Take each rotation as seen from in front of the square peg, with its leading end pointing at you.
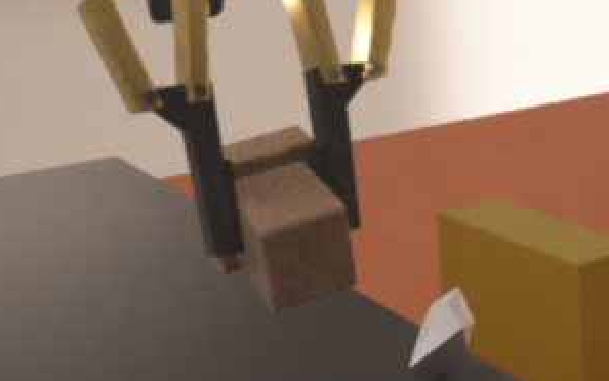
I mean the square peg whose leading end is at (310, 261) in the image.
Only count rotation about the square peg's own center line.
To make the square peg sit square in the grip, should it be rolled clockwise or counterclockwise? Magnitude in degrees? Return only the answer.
7.6 deg clockwise
